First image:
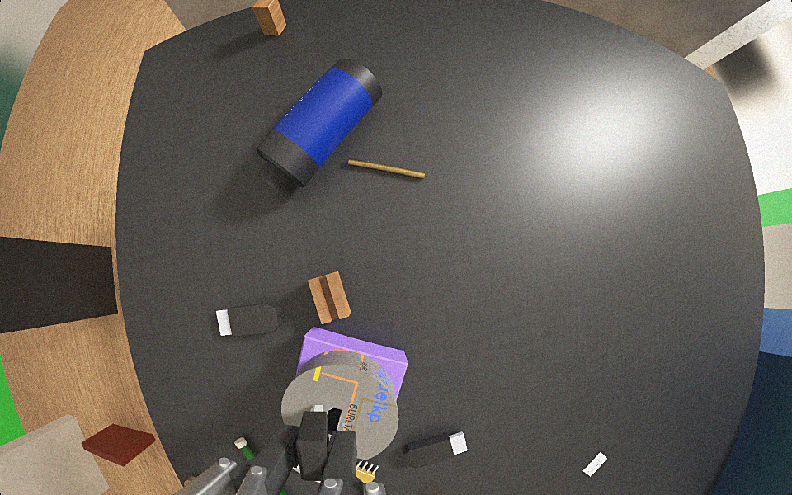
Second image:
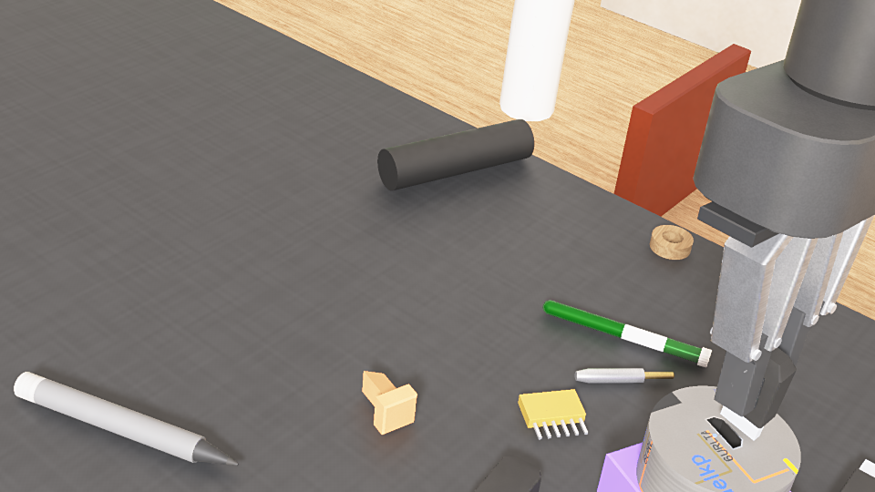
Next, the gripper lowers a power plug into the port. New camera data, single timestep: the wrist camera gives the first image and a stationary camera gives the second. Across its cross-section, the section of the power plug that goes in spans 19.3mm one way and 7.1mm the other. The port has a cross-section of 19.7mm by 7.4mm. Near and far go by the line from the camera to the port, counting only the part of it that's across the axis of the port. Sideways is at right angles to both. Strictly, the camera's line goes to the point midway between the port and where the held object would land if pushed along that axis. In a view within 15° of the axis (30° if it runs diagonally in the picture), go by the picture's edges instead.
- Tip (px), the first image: (317, 419)
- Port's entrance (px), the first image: (332, 421)
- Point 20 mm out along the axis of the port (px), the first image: (327, 440)
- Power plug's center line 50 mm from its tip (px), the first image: (312, 466)
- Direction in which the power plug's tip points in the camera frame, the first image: [-0.20, 0.15, 0.97]
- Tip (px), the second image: (741, 423)
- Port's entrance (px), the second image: (725, 431)
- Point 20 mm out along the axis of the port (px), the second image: (736, 400)
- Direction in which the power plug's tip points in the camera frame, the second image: [-0.05, 0.70, 0.71]
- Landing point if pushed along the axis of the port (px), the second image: (740, 427)
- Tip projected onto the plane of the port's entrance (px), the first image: (318, 417)
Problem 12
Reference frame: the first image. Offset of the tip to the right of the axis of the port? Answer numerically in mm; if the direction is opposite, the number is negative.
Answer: -8.2
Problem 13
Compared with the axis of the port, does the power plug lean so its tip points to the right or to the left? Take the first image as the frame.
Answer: Left
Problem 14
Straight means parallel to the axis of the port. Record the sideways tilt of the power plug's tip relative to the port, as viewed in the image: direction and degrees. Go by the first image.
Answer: Left, 5.3°
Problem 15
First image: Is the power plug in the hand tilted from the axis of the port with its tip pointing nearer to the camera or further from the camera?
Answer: Further
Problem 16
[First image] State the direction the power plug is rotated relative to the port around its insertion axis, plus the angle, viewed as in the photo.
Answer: counterclockwise, 15.6°
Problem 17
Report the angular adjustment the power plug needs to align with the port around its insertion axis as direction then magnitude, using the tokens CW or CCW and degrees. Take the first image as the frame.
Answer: CW 15.6
